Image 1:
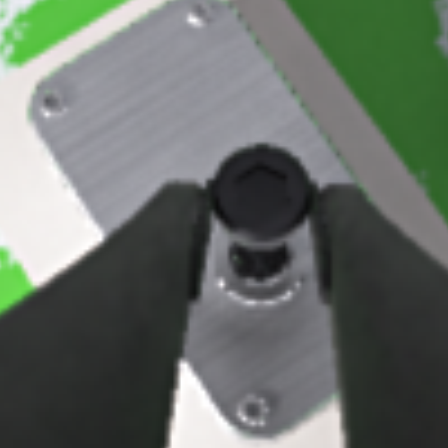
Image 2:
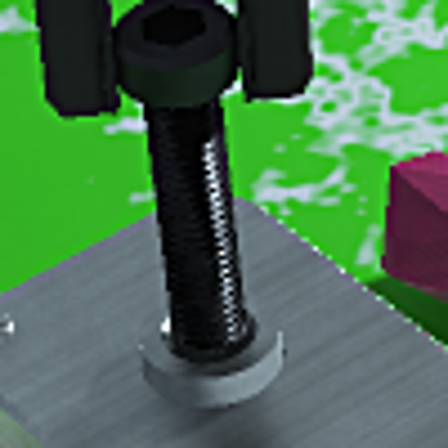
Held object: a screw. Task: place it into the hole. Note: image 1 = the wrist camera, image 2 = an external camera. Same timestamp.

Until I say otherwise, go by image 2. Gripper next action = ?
It's lined up and straight, so push it straight in.
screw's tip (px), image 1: [260, 254]
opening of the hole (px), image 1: [260, 254]
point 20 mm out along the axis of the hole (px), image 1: [261, 225]
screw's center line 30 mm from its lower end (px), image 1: [261, 208]
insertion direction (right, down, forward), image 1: [0.03, 0.34, 0.94]
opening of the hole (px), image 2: [209, 331]
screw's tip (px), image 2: [209, 330]
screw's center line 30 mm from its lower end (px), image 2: [182, 100]
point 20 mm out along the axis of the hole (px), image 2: [191, 181]
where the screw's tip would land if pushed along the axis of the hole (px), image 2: [209, 331]
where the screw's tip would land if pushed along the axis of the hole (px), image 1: [260, 254]
